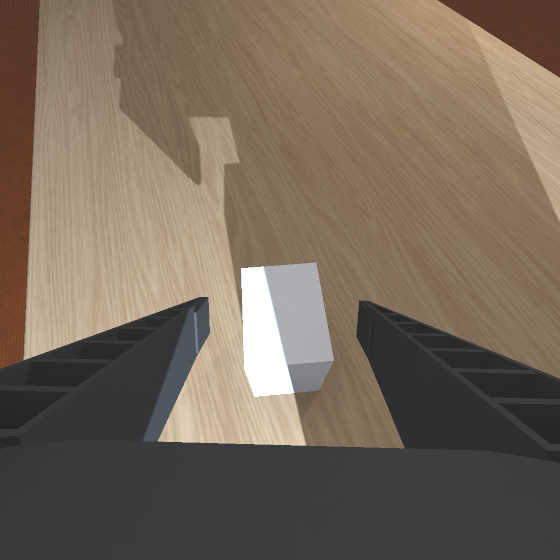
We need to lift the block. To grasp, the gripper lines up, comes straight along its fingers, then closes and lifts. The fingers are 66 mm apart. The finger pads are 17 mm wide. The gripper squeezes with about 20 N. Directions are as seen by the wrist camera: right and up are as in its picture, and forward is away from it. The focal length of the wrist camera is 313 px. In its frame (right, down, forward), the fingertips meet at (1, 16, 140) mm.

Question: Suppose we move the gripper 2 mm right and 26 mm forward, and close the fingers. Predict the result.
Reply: It's held firmly, and lifts cleanly.
